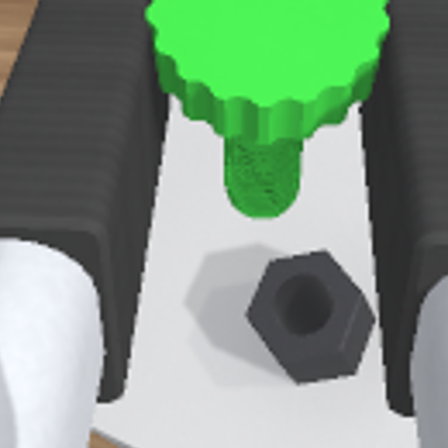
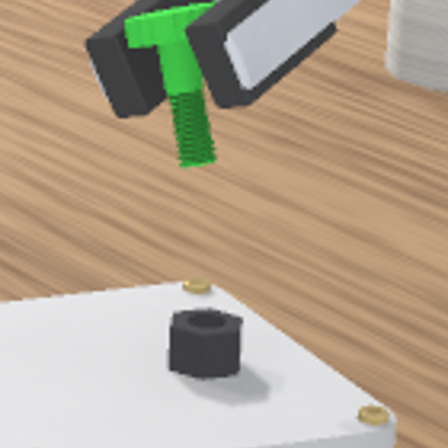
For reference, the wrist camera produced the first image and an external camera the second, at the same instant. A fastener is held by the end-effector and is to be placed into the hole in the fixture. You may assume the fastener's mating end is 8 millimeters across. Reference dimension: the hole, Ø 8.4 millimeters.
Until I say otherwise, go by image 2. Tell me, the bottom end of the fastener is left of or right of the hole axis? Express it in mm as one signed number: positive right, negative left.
-3.2
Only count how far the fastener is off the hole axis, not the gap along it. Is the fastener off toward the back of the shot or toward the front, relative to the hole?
Toward the back
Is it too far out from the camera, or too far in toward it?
Too far out from the camera, 1.9 mm.
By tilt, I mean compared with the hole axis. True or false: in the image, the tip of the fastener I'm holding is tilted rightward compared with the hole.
True
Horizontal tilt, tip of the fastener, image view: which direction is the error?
Right
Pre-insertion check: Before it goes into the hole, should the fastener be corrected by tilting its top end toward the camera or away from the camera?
Its top end should be tilted 11° toward the camera.
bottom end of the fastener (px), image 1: (262, 186)
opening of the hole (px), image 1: (302, 304)
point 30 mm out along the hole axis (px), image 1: (237, 208)
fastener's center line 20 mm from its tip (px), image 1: (265, 83)
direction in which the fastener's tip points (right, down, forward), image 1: [0.00, 0.61, 0.79]
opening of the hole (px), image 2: (206, 320)
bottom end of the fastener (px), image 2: (198, 163)
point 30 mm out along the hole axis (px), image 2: (213, 182)
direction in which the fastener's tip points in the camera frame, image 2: [0.19, 0.98, 0.09]
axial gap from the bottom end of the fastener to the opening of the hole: 33.3 mm
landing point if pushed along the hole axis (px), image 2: (191, 316)
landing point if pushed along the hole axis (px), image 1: (329, 297)
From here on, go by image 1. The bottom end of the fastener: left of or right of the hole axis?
right
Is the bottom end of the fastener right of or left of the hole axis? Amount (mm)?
3.7 mm right
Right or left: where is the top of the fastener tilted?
right
